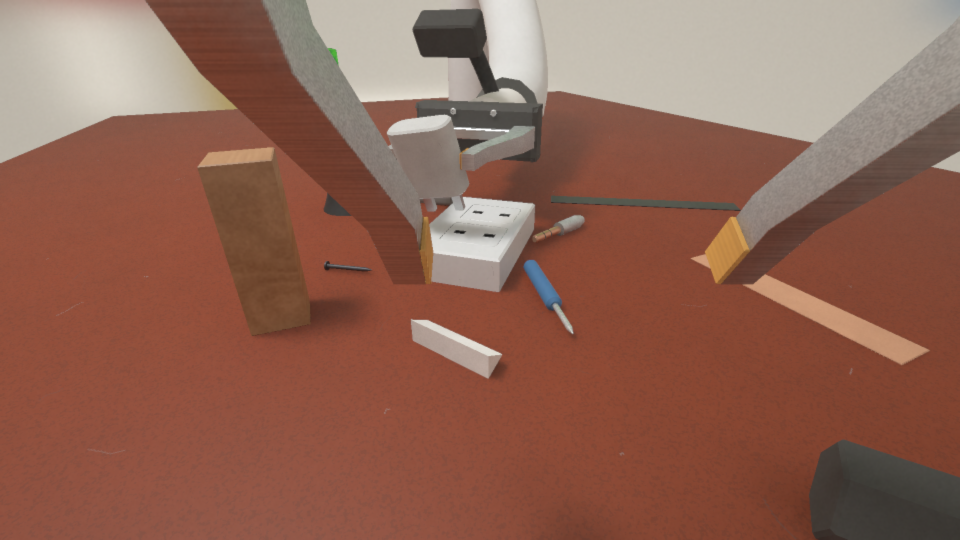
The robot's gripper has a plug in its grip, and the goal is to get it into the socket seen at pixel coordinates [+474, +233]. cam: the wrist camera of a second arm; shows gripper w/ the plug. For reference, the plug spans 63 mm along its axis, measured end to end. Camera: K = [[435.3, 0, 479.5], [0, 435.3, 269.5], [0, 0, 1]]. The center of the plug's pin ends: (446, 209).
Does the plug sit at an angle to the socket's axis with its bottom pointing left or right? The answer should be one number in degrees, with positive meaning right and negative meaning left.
+13.2

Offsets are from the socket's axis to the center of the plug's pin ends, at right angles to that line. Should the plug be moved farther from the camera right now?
No

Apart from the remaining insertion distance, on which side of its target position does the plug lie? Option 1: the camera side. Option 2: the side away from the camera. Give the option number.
2

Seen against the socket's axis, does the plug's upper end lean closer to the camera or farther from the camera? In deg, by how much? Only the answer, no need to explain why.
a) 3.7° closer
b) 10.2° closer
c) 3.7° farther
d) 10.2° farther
b

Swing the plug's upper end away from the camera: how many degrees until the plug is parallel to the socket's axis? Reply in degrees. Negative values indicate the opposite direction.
+10.2

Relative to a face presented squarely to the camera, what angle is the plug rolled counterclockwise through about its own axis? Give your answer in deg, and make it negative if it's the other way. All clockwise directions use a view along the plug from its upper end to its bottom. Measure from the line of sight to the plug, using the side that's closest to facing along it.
-29.6

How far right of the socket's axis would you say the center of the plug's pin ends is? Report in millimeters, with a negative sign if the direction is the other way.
-19.2

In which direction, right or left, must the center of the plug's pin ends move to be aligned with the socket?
right

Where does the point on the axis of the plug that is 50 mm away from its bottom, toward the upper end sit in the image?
(424, 143)

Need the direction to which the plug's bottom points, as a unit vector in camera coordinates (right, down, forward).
[0.23, 0.75, 0.62]

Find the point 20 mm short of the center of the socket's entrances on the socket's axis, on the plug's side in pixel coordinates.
(473, 207)

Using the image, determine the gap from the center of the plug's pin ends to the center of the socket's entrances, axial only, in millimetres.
15.9 mm

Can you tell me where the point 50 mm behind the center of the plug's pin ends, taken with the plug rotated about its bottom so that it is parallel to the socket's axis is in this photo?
(442, 137)

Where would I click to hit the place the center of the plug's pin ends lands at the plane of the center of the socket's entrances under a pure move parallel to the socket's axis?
(447, 230)
